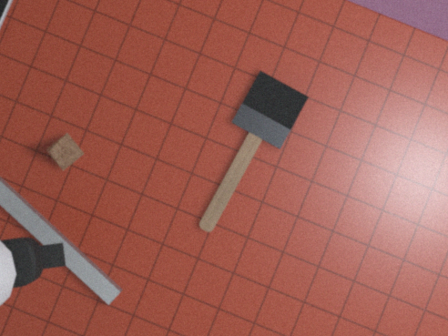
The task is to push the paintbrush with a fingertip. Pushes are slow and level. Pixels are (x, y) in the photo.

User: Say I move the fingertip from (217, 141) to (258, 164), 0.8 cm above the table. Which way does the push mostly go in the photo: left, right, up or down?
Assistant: right

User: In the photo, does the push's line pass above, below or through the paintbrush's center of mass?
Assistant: Below it

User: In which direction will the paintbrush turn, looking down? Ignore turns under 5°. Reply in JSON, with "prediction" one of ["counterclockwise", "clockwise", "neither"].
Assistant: {"prediction": "counterclockwise"}
